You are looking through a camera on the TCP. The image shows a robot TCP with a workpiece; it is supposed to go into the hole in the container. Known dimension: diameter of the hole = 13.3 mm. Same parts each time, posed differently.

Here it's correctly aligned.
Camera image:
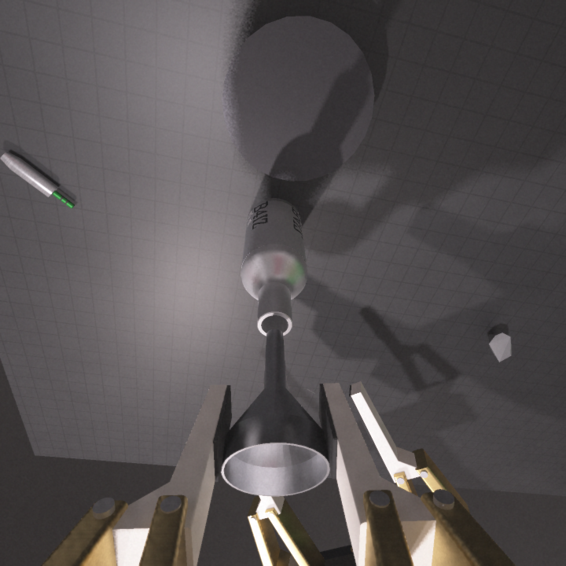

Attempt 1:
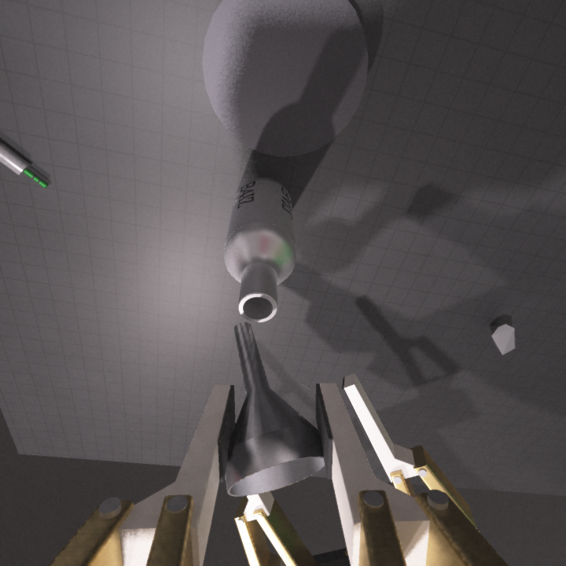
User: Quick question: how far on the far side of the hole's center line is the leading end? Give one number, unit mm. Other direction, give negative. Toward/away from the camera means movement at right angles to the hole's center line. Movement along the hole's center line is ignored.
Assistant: +10.4
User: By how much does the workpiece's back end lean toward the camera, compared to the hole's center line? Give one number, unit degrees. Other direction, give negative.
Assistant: -11.6
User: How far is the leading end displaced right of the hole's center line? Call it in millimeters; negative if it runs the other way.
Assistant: -6.3
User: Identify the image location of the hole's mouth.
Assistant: (257, 308)
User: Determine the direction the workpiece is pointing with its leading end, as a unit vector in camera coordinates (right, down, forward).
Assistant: [-0.27, -0.74, 0.62]

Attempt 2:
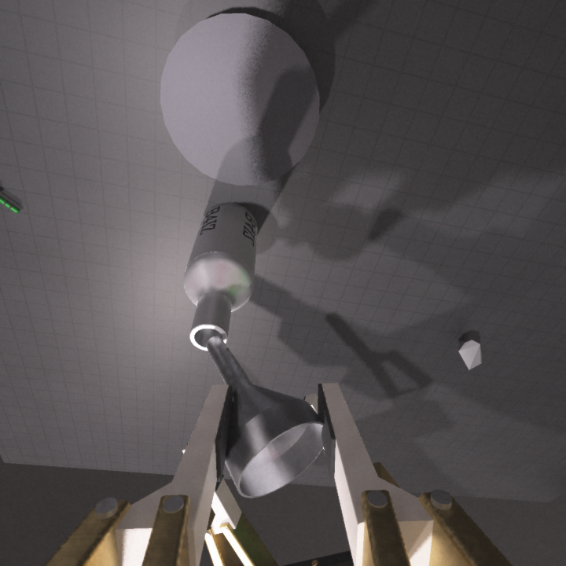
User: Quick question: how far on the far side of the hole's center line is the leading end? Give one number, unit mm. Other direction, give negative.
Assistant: +0.2
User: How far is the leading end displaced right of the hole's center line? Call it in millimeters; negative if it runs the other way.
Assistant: +2.8
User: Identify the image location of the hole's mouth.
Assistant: (208, 338)
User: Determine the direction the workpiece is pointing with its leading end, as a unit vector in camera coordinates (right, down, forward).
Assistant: [-0.52, -0.52, 0.68]

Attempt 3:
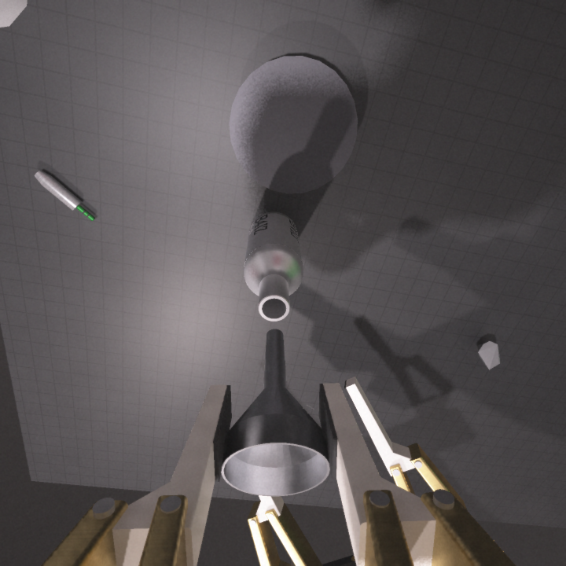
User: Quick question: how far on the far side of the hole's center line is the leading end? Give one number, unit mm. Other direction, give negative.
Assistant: -3.9
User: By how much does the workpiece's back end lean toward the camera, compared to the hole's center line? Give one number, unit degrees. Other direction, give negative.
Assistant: -7.4
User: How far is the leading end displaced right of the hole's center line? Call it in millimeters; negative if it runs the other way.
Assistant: +0.2
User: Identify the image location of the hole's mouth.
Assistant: (274, 308)
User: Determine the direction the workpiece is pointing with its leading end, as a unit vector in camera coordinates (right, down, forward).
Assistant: [-0.03, -0.60, 0.80]

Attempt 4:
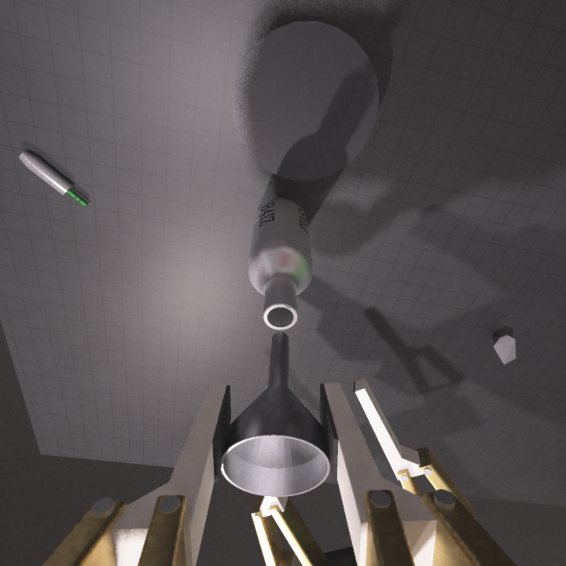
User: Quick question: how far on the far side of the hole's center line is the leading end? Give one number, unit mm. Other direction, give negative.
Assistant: +2.7
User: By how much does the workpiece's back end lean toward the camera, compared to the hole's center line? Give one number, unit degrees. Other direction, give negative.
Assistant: +2.2
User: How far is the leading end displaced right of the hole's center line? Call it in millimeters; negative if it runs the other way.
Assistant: -0.1
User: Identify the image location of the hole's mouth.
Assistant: (280, 317)
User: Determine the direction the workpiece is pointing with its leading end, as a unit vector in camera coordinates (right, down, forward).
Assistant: [0.01, -0.55, 0.84]

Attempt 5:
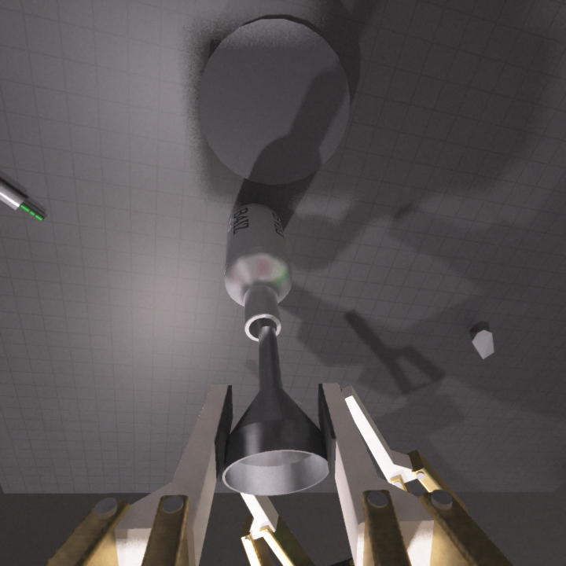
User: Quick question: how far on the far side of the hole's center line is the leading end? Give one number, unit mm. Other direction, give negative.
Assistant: +0.6
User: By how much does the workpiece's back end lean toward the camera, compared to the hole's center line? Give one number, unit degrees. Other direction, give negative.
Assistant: -6.6
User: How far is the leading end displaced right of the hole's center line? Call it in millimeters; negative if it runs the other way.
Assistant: +1.8
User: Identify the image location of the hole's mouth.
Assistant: (263, 328)
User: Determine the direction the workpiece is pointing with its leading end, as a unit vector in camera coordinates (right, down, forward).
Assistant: [-0.09, -0.65, 0.75]

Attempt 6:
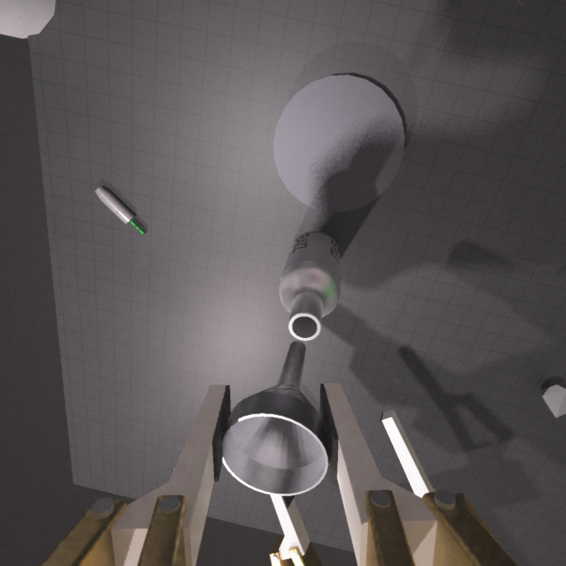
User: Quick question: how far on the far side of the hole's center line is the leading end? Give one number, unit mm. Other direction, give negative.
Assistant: +1.8
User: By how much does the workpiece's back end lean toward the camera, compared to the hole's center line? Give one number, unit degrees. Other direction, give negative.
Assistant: +1.3
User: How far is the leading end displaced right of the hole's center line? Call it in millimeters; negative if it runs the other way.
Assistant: -1.9
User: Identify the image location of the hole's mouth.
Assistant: (304, 327)
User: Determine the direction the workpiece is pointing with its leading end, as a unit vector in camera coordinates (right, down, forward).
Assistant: [0.16, -0.40, 0.90]

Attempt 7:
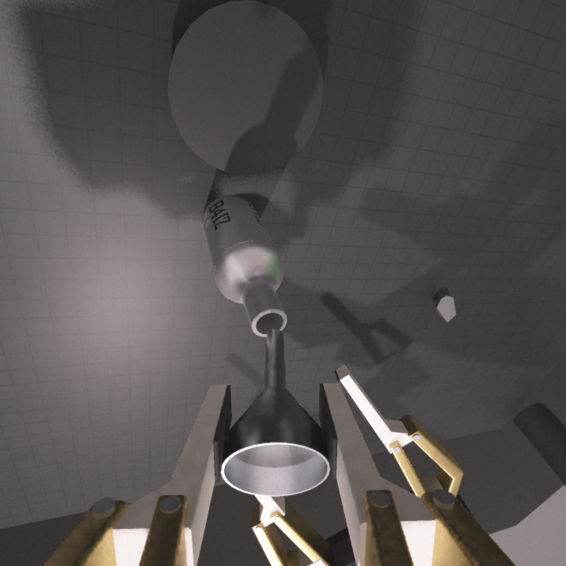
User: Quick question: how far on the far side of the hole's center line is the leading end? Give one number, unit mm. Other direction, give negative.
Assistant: +5.7
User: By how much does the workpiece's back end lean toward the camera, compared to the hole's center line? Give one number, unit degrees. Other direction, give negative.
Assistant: +4.1
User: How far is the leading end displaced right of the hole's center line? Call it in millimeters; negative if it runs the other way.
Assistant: +0.3
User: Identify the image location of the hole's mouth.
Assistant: (269, 323)
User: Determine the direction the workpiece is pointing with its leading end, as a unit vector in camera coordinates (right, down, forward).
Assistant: [-0.03, -0.60, 0.80]
